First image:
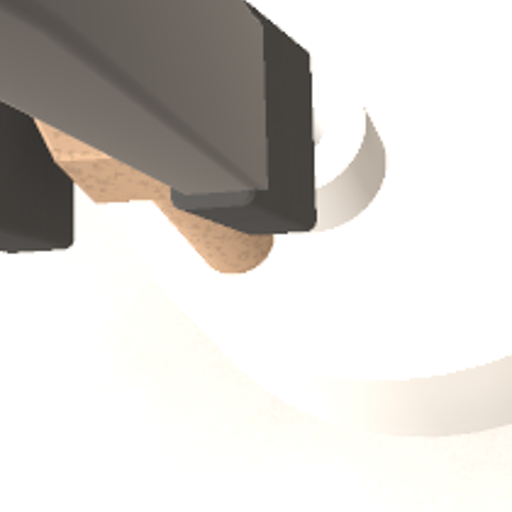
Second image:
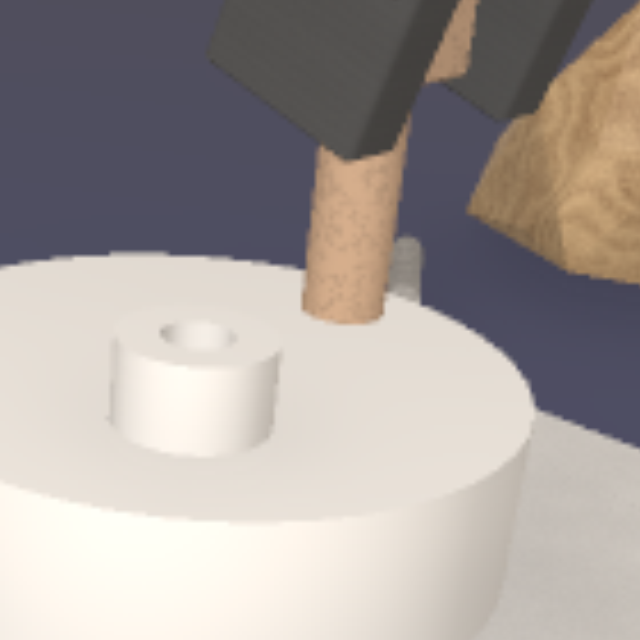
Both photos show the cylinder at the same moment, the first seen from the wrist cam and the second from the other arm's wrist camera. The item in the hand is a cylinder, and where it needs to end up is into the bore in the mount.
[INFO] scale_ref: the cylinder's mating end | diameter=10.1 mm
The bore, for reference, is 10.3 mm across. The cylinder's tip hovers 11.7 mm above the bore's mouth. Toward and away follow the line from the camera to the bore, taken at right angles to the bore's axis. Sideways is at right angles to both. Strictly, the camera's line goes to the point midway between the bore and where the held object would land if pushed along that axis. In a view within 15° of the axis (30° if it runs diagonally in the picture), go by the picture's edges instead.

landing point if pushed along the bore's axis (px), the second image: (331, 396)
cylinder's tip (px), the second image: (342, 309)
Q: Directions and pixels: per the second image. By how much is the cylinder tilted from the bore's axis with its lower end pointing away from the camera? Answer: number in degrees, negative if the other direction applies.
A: 0
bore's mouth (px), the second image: (197, 335)
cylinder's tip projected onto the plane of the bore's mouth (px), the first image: (266, 276)
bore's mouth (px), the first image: (291, 130)
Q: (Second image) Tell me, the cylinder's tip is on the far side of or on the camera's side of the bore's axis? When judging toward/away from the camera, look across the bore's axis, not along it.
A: camera's side
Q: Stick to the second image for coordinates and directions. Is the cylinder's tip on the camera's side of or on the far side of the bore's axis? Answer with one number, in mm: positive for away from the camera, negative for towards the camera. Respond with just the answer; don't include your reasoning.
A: -16
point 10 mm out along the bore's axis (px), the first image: (269, 96)
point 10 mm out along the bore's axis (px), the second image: (203, 265)
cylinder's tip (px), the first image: (238, 241)
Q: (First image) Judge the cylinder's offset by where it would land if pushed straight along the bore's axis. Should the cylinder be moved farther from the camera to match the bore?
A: Yes
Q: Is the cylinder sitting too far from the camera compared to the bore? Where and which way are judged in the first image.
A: No
